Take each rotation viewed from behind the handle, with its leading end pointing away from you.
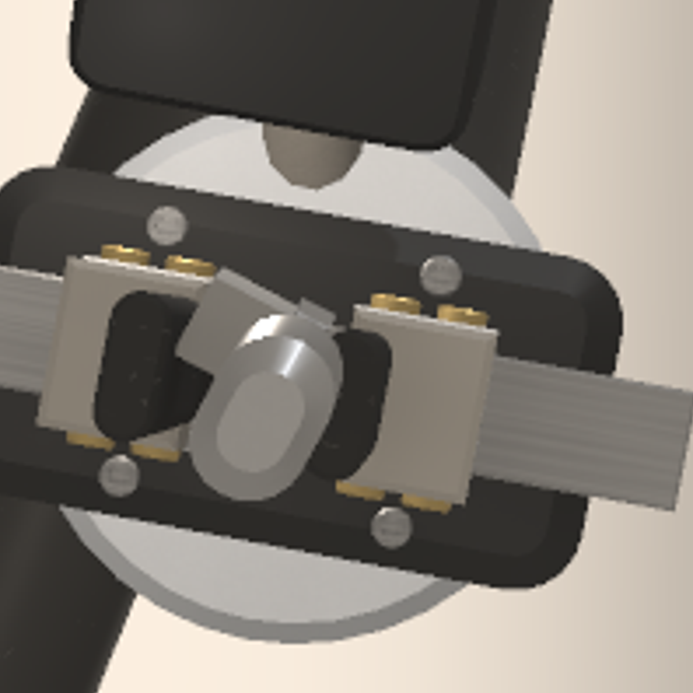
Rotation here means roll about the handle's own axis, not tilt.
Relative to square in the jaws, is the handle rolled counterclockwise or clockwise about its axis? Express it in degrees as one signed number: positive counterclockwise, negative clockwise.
18

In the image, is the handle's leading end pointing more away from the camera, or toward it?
Toward

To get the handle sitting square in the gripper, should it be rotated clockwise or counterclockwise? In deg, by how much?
Clockwise, 18 degrees
